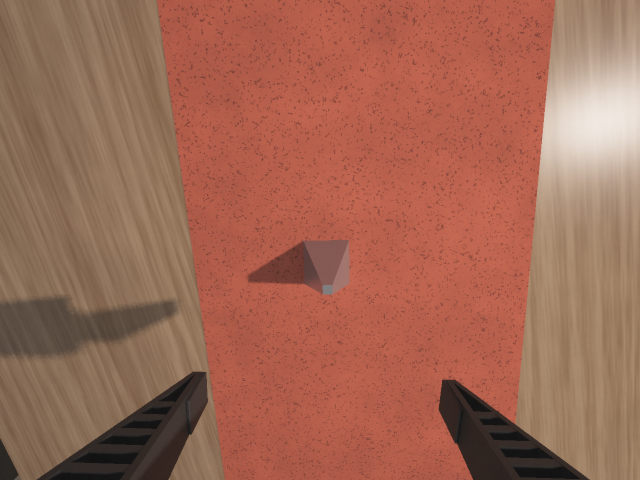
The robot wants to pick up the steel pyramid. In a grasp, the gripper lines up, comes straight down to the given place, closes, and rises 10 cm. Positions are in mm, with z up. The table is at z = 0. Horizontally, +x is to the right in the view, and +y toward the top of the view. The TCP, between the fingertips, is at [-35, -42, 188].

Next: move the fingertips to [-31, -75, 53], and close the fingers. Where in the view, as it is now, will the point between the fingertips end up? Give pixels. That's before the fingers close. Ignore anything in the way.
[328, 315]

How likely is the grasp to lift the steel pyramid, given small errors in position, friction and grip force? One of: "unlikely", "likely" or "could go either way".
unlikely

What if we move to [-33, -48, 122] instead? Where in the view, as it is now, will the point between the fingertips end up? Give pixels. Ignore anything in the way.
[327, 325]

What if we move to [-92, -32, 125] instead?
[227, 303]
